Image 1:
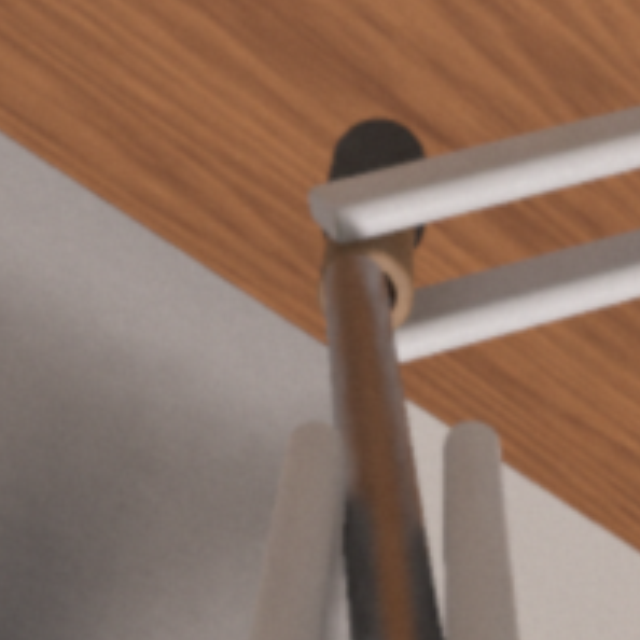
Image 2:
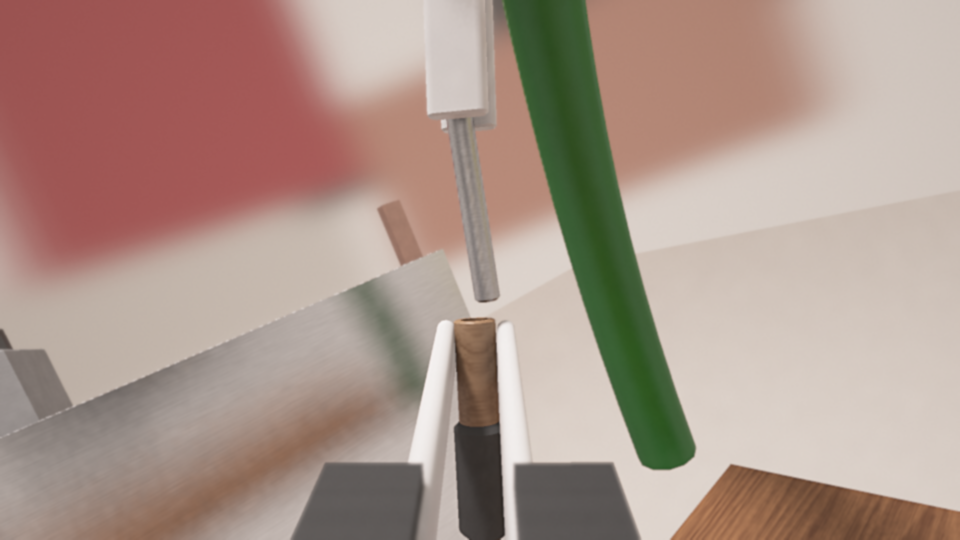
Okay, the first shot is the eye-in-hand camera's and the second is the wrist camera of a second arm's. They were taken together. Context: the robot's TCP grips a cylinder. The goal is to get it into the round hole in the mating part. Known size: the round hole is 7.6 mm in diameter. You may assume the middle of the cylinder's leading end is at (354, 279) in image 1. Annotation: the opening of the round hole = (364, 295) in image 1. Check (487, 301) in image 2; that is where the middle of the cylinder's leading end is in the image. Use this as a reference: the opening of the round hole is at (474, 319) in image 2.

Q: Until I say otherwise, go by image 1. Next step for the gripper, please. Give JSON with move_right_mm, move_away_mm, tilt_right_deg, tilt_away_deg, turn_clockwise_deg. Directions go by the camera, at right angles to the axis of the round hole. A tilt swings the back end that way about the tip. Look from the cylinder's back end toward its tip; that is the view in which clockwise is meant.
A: {"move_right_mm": 1.4, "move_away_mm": 3.5, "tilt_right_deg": -6, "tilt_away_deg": -4, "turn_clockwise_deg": 0}
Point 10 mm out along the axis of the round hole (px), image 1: (361, 328)
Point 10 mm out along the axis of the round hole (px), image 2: (472, 282)
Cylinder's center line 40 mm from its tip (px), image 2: (464, 149)
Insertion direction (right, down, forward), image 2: [0.05, 1.00, 0.02]
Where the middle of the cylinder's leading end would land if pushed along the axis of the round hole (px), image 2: (488, 318)
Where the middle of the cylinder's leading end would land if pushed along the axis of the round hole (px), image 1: (355, 265)
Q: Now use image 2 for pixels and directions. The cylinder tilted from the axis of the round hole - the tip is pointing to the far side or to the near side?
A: Far side
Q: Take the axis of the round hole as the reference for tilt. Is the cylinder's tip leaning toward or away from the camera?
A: It's leaning away from the camera.
